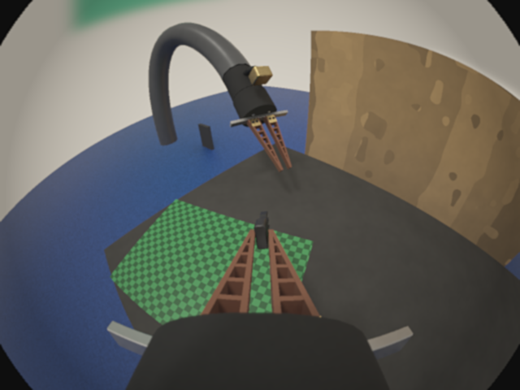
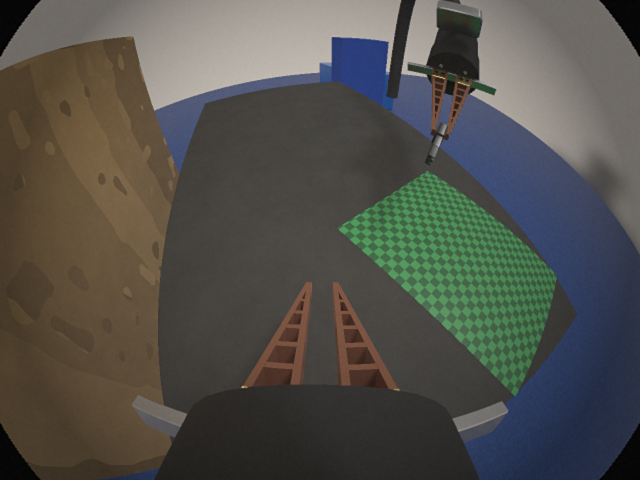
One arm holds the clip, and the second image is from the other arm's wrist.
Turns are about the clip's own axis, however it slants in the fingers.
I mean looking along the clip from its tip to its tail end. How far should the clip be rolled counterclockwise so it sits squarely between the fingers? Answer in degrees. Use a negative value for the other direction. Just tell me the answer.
9
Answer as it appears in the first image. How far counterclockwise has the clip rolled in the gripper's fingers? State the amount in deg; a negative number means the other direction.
9
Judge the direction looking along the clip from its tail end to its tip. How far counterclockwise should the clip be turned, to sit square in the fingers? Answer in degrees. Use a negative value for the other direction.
-9
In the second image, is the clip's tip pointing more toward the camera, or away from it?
Toward
